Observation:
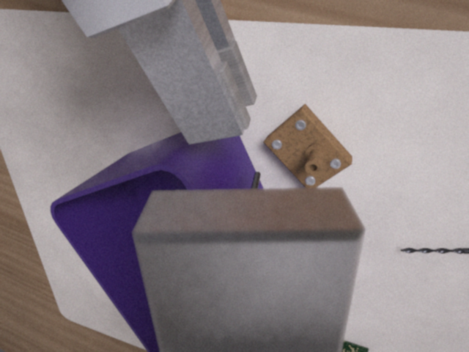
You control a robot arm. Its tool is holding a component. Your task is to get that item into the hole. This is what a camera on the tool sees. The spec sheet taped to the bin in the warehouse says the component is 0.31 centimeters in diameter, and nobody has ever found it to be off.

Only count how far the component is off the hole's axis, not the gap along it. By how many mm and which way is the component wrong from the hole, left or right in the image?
21.9 mm left
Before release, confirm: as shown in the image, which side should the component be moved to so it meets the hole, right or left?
Right
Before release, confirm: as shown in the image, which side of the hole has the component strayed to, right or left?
Left
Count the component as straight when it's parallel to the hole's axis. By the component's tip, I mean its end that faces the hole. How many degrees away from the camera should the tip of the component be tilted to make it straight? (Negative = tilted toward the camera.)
-8°
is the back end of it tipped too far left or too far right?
right
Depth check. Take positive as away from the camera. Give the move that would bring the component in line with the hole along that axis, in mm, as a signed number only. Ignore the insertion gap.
-12.4
